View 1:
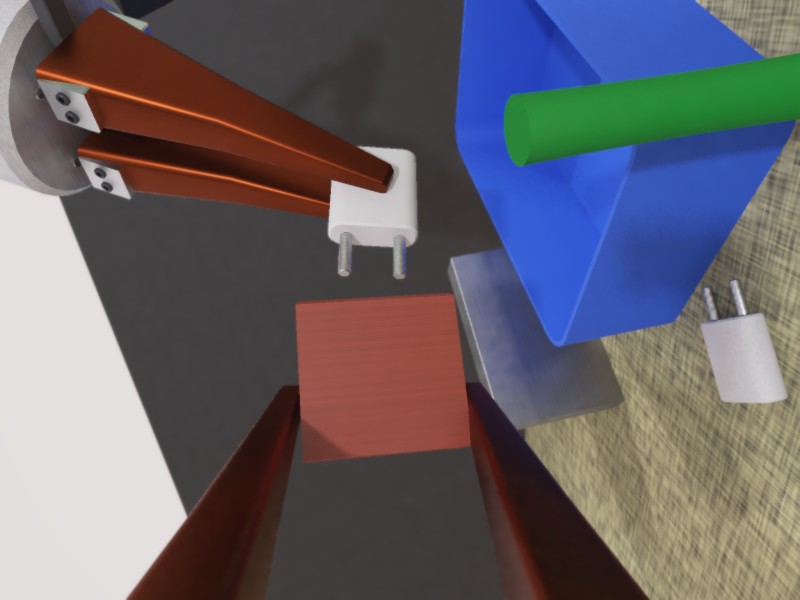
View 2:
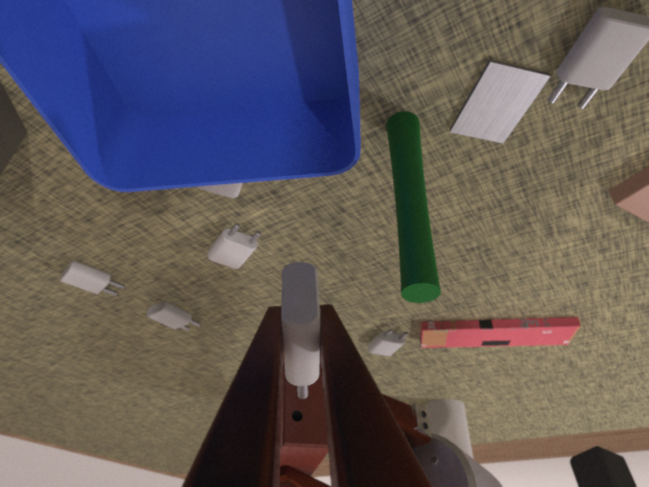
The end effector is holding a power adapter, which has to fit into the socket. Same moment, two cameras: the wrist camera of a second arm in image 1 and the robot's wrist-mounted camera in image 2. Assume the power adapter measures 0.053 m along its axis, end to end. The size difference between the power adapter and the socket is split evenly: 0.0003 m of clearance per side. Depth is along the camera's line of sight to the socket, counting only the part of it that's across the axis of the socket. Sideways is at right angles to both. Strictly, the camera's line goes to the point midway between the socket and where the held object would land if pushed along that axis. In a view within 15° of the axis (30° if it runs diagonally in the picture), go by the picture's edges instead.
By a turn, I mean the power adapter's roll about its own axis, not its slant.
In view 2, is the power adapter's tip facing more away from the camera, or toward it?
away

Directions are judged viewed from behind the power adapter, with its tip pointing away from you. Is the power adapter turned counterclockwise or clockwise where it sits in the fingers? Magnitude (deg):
0.0°
